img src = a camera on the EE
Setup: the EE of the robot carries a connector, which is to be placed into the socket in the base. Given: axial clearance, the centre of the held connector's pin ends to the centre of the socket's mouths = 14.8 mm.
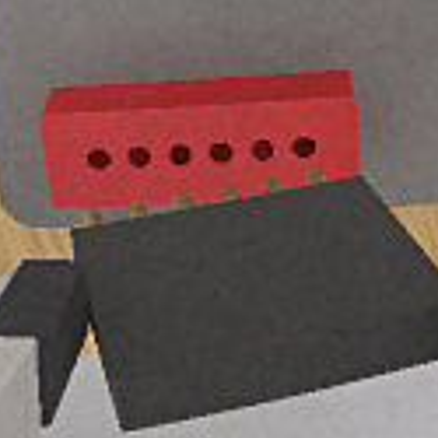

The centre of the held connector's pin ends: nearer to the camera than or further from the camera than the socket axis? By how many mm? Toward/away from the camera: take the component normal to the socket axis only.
Nearer, 3 mm
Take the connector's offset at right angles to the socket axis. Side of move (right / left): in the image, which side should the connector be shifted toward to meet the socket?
Left
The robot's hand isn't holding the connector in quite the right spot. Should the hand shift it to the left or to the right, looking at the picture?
It should shift it to the left.
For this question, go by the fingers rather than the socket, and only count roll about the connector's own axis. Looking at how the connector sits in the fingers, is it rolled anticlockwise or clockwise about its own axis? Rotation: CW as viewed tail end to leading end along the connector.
Anticlockwise
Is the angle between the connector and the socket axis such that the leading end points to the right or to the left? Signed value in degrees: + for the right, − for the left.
-15
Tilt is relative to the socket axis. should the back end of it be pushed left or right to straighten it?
left
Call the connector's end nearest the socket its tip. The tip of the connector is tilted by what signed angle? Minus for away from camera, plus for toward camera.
-3°
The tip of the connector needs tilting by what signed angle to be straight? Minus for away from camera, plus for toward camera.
+3°
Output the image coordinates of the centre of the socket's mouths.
(200, 155)
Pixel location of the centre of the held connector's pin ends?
(204, 196)
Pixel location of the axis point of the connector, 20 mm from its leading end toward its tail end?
(253, 287)
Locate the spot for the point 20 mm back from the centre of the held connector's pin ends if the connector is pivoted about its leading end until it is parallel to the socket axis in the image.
(198, 297)
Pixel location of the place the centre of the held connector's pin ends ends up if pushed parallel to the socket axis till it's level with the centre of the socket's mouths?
(208, 137)
